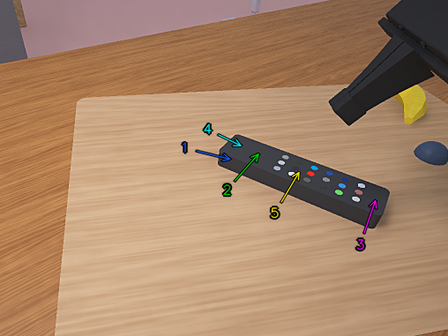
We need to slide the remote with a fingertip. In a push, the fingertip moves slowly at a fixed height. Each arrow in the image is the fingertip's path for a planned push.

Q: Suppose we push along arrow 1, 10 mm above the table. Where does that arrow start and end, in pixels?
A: From (196, 151) to (229, 159)

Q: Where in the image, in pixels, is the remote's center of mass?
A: (297, 176)

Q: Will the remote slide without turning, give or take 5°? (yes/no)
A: yes
